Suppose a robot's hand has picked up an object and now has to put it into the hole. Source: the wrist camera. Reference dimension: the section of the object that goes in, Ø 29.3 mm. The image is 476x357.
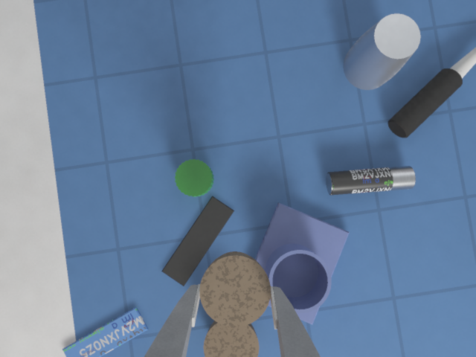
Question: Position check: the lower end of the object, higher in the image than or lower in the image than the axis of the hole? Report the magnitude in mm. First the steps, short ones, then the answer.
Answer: Leading end at (234, 277), hole at (300, 281)
Gap along the axis ≈ 13.7 mm
Pushed straight in, it lands at (235, 271)
Its miss has a component of 10.1 px toward the top of the picture
Scale that way ≈ 1.89 px/mm
Offset = 10.1 / 1.89 = 5.3 mm
So: Higher, 5.3 mm
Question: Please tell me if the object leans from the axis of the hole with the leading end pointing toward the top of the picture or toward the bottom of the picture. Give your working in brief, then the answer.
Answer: Leading end at (234, 277)
20 mm back along its center line: (235, 289)
If it were straight, that would be at (234, 287)
The difference has a component of 1.7 px toward the bottom of the picture
At about 2.3 px/mm, that's 1.7 / 2.3 = 0.7 mm
Its back end leans asin(0.7 / 20) = 2° that way, so its leading end points toward the top of the picture
So: Up
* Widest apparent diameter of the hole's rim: 56 px
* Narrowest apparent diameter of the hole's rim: 55 px
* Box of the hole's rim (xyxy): [272, 253, 327, 309]
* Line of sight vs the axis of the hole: 17°
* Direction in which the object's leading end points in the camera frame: [-0.01, 0.01, 1.00]
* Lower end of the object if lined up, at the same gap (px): (305, 288)
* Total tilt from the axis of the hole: 2°
